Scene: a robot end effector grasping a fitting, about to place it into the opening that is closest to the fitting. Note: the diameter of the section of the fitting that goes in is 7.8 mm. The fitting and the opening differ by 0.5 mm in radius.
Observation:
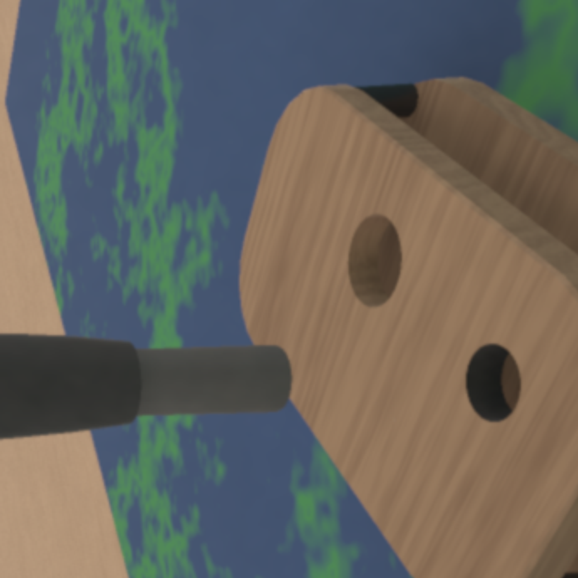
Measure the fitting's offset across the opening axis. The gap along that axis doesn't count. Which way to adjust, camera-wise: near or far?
Near.

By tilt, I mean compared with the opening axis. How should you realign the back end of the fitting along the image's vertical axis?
Tilt it down

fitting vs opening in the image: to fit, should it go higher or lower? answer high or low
low
